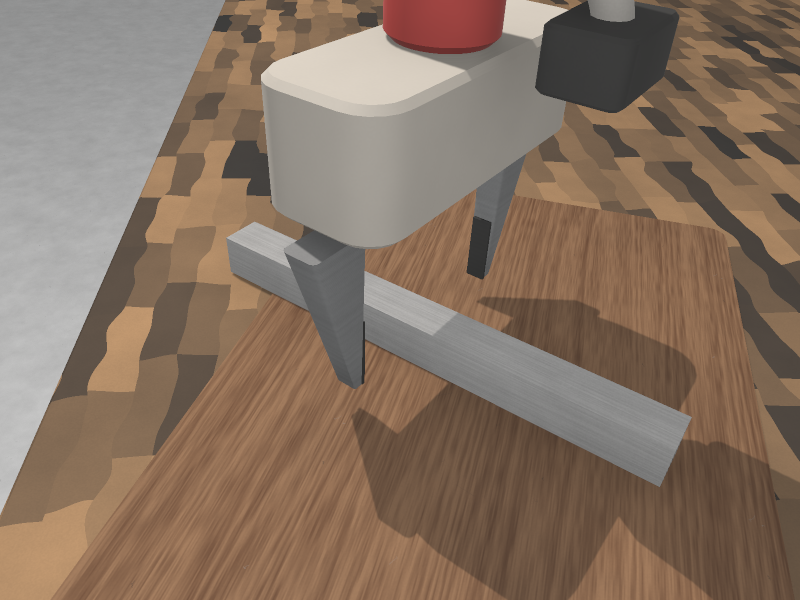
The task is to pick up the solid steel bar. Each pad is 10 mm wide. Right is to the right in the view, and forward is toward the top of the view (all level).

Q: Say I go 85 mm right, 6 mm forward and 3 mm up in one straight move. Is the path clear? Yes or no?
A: No
